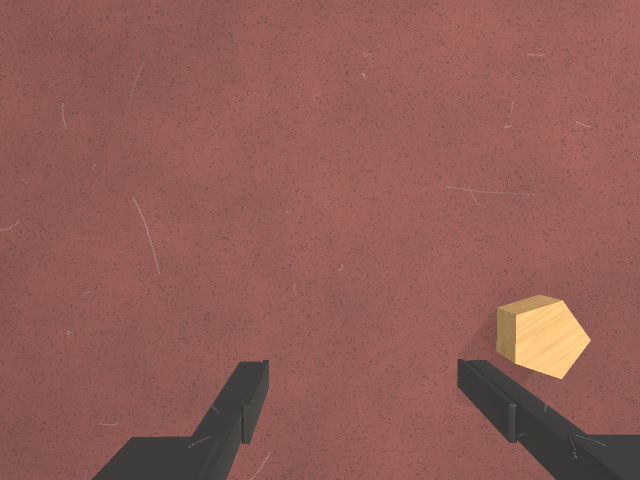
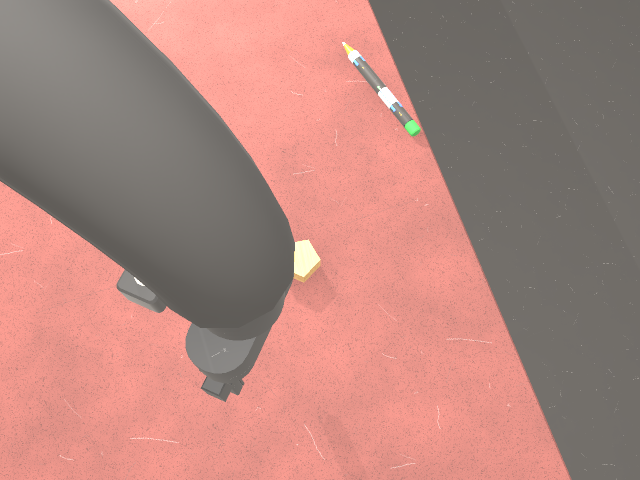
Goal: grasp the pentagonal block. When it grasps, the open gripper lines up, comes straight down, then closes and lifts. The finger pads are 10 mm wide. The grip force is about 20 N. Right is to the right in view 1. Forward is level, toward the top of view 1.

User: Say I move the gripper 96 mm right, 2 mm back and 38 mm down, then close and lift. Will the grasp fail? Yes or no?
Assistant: No

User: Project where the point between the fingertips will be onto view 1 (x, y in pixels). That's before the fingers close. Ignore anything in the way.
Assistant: [556, 347]

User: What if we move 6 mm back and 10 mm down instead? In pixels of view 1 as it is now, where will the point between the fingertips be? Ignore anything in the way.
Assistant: [360, 377]

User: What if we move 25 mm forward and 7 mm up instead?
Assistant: [365, 308]

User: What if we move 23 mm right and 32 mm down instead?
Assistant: [404, 346]

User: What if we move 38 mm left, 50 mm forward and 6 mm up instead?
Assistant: [257, 236]

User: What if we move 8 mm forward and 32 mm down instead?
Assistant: [354, 328]
